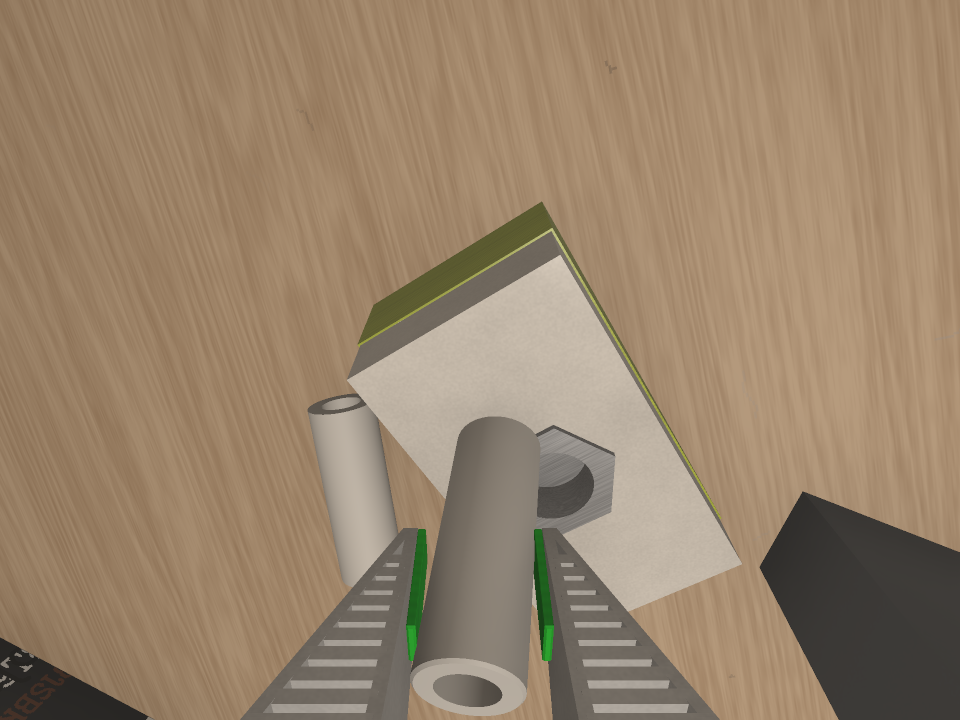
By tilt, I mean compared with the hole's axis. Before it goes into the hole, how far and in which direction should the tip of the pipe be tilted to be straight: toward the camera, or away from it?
10.4° away from the camera
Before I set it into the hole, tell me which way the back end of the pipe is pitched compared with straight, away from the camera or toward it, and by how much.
Away from the camera by 10.4°
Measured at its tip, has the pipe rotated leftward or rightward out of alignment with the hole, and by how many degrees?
Rightward, 8.0°
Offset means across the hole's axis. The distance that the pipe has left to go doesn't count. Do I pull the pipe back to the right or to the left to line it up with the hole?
right
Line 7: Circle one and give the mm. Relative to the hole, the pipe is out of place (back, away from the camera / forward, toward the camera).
Forward, toward the camera, 17 mm
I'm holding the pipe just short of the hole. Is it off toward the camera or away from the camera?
It's off toward the camera.
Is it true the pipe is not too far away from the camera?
Yes
